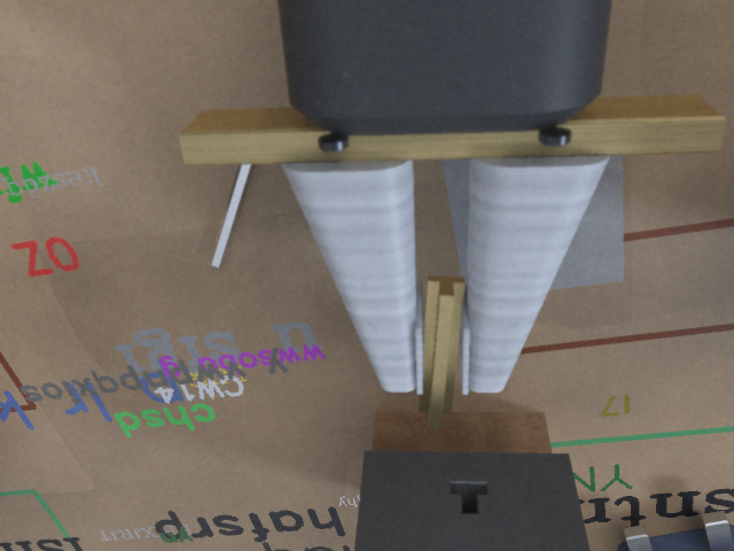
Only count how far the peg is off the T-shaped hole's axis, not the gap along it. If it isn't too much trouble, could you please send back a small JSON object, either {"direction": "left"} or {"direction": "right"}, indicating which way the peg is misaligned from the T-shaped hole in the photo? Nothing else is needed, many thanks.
{"direction": "left"}
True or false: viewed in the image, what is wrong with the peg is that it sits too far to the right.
False
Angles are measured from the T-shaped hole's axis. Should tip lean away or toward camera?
away
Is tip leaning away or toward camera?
toward
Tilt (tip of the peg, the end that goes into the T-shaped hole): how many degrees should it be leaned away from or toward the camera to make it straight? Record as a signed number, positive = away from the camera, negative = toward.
4°
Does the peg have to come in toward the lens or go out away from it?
in
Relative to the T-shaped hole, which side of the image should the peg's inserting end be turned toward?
Right
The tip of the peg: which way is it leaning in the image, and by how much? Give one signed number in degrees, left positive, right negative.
4°
